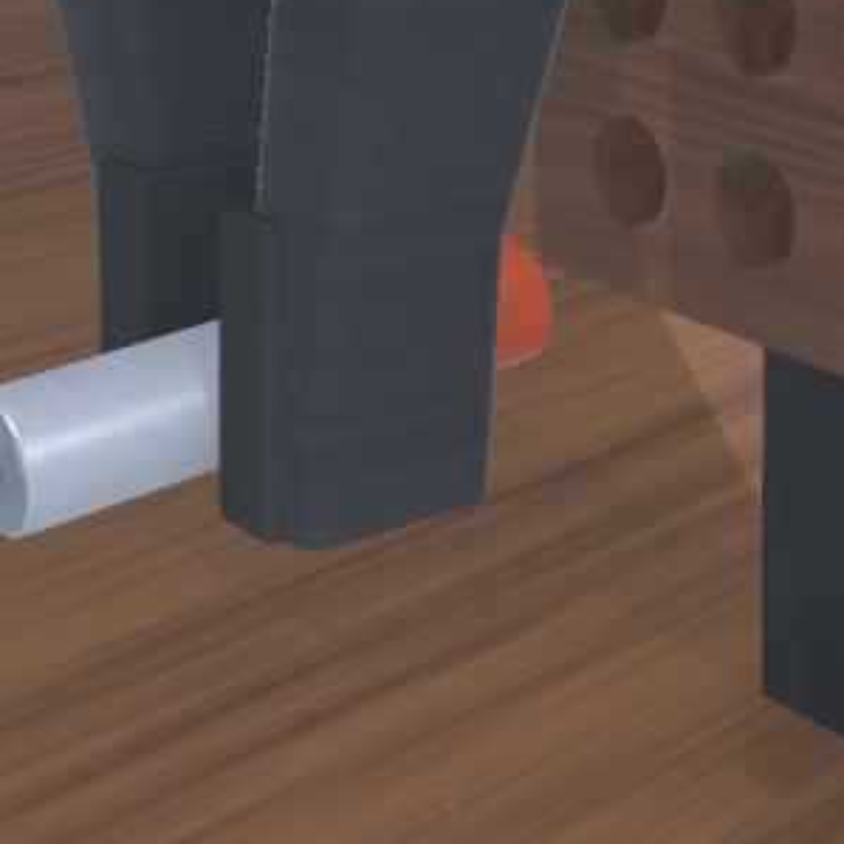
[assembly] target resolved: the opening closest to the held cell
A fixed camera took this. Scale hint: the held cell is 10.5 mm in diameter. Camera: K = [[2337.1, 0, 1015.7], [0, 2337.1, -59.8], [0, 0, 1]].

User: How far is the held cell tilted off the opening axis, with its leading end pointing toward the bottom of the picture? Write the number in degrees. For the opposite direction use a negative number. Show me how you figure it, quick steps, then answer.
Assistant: Leading end at (517, 295)
30 mm back along its center line: (179, 405)
If it were straight, that would be at (178, 386)
The difference has a component of 18.9 px toward the bottom of the picture
At about 13.66 px/mm, that's 18.9 / 13.66 = 1.4 mm
Its rear end leans asin(1.4 / 30) = 3° that way, so its leading end points toward the top of the picture
Answer: -3
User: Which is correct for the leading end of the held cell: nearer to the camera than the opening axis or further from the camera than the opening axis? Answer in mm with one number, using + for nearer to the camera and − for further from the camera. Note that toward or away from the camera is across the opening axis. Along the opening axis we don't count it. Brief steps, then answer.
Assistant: Leading end at (517, 295), opening at (752, 210)
Gap along the axis ≈ 21.9 mm
Pushed straight in, it lands at (719, 241)
Its miss has a component of 40.0 px further from the camera
Scale that way ≈ 7.13 px/mm
Offset = 40.0 / 7.13 = 5.6 mm
Answer: -5.6
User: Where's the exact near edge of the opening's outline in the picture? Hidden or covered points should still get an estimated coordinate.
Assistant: (792, 200)
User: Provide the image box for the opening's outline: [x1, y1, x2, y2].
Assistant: [712, 148, 794, 272]
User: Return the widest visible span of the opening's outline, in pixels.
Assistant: 126 px
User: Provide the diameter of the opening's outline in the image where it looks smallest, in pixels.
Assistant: 80 px
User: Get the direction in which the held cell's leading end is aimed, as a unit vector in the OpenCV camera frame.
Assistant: [0.67, -0.16, 0.72]
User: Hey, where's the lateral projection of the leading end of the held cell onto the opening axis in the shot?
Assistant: (549, 263)
